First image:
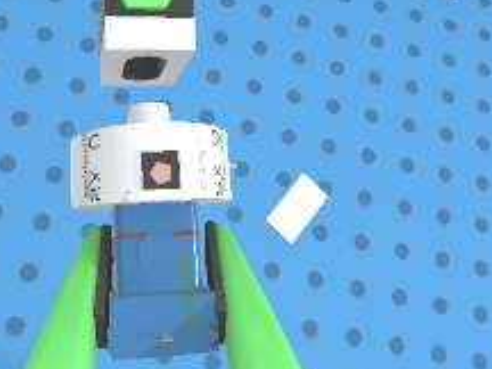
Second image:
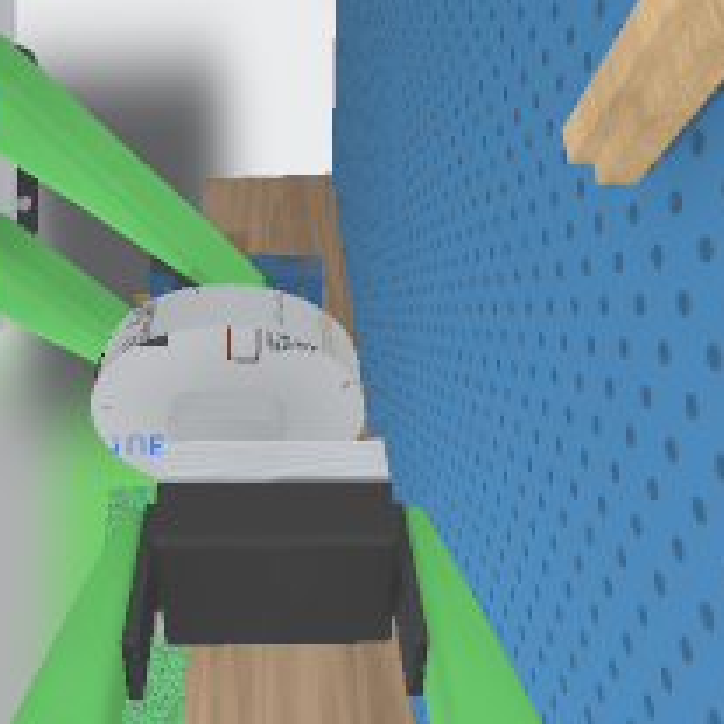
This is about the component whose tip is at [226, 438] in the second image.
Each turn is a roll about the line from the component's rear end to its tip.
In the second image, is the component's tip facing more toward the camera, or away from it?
Toward
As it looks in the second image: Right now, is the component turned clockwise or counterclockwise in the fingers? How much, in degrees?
6° counterclockwise
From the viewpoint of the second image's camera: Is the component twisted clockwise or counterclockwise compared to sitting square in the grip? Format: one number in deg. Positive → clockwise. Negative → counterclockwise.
-6
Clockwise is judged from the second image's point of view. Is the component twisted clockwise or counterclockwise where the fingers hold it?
Counterclockwise
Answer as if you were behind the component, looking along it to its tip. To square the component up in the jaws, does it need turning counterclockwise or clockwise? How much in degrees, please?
6° counterclockwise
